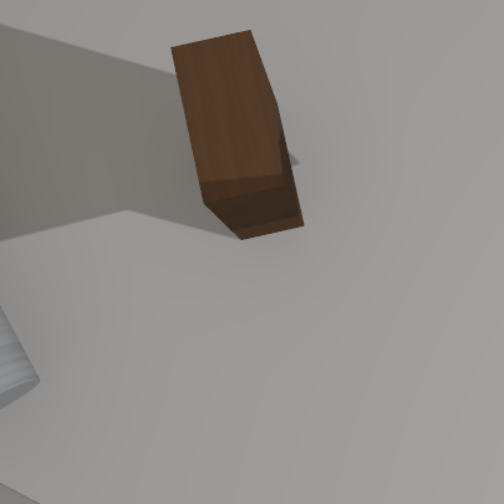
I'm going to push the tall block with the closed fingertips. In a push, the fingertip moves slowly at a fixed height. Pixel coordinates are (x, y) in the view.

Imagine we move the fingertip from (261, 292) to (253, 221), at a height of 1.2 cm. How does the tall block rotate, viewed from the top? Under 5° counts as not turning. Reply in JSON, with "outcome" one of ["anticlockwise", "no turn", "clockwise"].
{"outcome": "no turn"}
